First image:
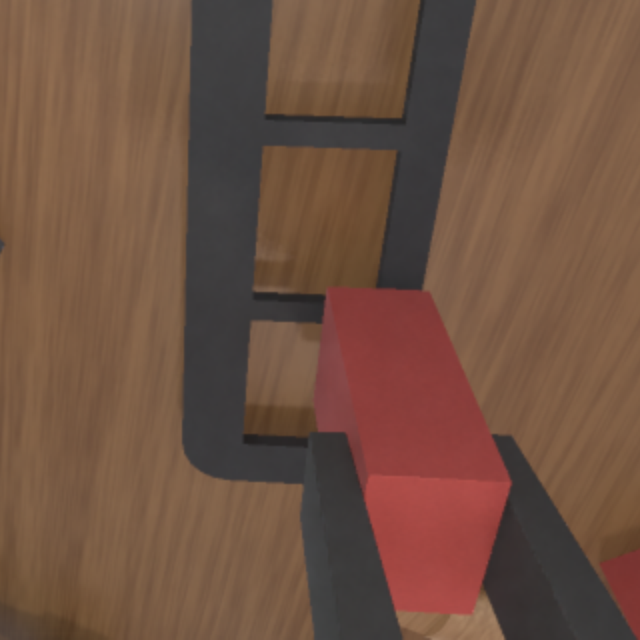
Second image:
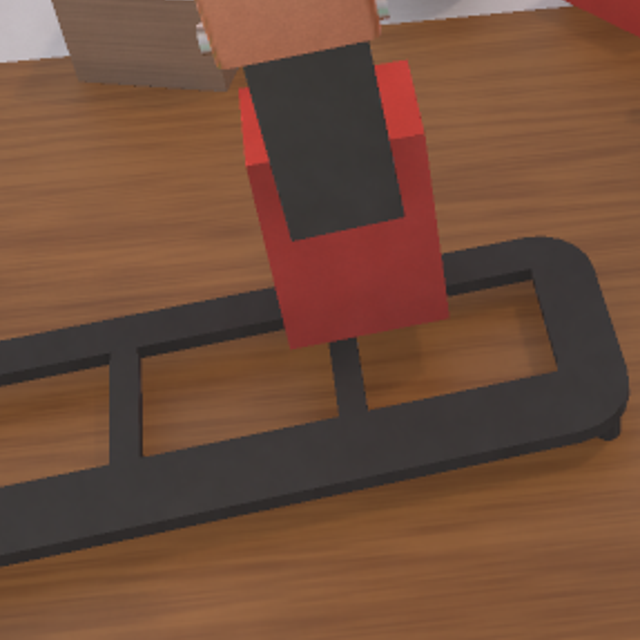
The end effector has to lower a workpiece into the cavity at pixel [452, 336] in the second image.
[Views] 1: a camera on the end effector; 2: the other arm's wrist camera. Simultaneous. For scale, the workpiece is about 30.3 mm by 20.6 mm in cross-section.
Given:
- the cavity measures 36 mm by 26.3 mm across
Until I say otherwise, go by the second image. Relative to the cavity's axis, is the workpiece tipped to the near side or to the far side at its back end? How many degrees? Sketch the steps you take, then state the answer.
Leading end at (363, 294)
10 mm back along its center line: (357, 258)
If it were straight, that would be at (356, 258)
The difference has a component of 0.1 px to the far side
At about 3.82 px/mm, that's 0.1 / 3.82 = 0.0 mm
Its back end leans asin(0.0 / 10) = 0° that way
Answer: 0°
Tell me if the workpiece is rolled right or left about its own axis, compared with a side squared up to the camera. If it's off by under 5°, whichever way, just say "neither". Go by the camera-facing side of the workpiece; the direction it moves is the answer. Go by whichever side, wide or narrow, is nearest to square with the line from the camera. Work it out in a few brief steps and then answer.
Across its leading end, its midline runs from (285, 309) to (441, 279)
Square to the camera, that would run from (285, 310) to (440, 279)
So it's rolled about 1° left
Answer: neither
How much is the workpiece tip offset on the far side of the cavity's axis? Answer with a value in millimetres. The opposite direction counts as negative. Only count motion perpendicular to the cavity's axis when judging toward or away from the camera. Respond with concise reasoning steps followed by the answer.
The second image: leading end at (363, 294), cavity at (452, 336)
The first image: leading end at (368, 347), cavity at (305, 388)
Let g be the gap along the axis, d the offset away from the second image's camera, and s the offset to the right in the second image
s ≈ -15.3 mm
In the second image it looks 10.6 mm out along the axis: 0.65 g + 0.76 d + 0.03 s = 10.6
In the first image it looks 14.4 mm across the axis (right is positive): 0.98 d - 0.21 s = 14.4
Solving: g = 3.7 mm, d = 11.4 mm
Answer: 11.4
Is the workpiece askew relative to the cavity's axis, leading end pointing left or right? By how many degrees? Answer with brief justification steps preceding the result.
Leading end at (363, 294)
10 mm back along its center line: (357, 258)
If it were straight, that would be at (356, 258)
The difference has a component of 0.4 px right
At about 5.34 px/mm, that's 0.4 / 5.34 = 0.1 mm
Its back end leans asin(0.1 / 10) = 1° that way, so its leading end points left
Answer: left, 1°
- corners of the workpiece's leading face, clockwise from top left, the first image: (327, 286), (429, 290), (407, 404), (313, 399)
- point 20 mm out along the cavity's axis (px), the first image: (314, 458)
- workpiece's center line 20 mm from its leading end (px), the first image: (387, 418)
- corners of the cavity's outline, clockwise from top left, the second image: (350, 304), (531, 268), (560, 370), (367, 410)
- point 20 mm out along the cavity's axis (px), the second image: (442, 264)
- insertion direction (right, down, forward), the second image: [0.06, 0.75, 0.65]
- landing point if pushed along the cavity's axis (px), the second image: (366, 307)
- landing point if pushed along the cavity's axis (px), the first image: (365, 336)
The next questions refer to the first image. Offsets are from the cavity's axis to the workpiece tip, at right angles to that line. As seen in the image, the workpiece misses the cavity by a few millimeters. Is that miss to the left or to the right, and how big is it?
To the right, 15.2 mm
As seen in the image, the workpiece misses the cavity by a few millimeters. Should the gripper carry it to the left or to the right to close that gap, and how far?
To the left, 15.2 mm
